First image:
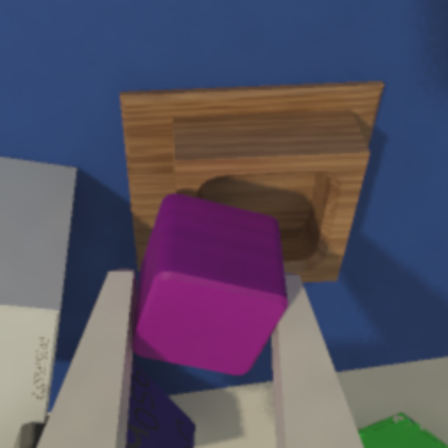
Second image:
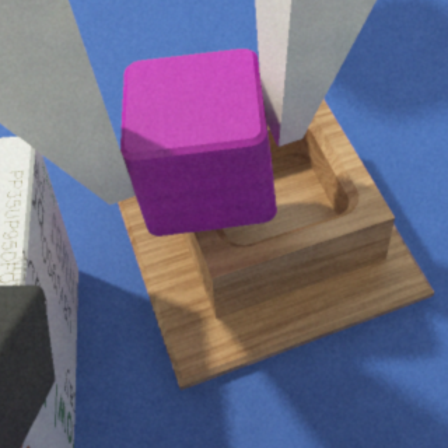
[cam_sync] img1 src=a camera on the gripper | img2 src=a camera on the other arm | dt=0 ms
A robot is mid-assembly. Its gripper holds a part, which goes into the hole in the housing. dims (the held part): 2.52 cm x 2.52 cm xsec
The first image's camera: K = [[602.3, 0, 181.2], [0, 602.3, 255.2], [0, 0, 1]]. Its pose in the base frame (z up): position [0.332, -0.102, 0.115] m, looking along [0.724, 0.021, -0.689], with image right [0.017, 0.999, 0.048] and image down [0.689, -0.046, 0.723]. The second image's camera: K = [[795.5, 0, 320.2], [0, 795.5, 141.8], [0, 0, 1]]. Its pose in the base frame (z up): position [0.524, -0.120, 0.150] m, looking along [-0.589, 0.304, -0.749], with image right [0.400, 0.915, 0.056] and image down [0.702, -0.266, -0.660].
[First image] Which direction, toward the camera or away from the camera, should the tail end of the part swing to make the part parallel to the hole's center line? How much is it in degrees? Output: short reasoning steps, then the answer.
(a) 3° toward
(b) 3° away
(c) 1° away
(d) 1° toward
If it were straight, the part would be seen about 46° from end-on
It's seen about 43° from end-on
Its tail end leans 46 - 43 = 3° toward the camera, so its leading end points away from the camera
So: b
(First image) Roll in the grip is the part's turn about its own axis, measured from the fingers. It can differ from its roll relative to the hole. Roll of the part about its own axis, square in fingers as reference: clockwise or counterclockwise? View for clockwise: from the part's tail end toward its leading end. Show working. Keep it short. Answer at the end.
Across its leading end, its midline runs from (155, 233) to (257, 256)
Square in the fingers, that would run from (153, 244) to (260, 246)
So it's rolled about 16° clockwise
So: Clockwise
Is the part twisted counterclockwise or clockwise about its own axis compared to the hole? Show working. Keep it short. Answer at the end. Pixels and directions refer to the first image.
Across its leading end, its midline runs from (155, 233) to (257, 256)
Matched to the hole, that would run from (153, 244) to (260, 246)
So it's rolled about 16° clockwise
So: Clockwise
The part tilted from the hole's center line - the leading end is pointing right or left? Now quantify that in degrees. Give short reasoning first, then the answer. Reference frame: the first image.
Leading end at (207, 245)
20 mm back along its center line: (206, 314)
If it were straight, that would be at (214, 318)
The difference has a component of 7.9 px left
At about 5.12 px/mm, that's 7.9 / 5.12 = 1.5 mm
Its tail end leans asin(1.5 / 20) = 4° that way, so its leading end points right
So: Right, 4°
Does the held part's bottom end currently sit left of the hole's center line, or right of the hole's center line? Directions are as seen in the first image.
Left
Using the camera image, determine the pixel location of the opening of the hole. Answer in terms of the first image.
(264, 227)
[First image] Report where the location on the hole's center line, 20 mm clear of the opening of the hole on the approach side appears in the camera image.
(279, 296)
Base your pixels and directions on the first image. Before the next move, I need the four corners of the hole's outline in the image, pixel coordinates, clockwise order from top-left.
(204, 182), (335, 177), (316, 265), (203, 271)
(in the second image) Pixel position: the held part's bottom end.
(211, 182)
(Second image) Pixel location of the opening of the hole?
(271, 174)
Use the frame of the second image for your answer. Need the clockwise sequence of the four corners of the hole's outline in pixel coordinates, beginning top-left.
(189, 146), (305, 114), (356, 204), (231, 244)
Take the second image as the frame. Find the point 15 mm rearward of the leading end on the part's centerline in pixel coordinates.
(199, 131)
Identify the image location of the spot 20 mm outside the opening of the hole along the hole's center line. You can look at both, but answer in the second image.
(272, 109)
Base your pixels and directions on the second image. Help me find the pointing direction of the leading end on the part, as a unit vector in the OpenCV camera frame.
[0.04, 0.67, 0.74]
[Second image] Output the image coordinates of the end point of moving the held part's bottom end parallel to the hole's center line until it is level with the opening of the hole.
(211, 194)
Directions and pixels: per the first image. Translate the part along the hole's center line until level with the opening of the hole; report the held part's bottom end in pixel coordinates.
(205, 231)
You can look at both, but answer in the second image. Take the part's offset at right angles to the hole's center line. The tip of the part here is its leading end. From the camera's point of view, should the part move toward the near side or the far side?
Toward the far side.
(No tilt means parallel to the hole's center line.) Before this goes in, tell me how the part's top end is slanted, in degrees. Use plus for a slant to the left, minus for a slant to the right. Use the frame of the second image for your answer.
+6°
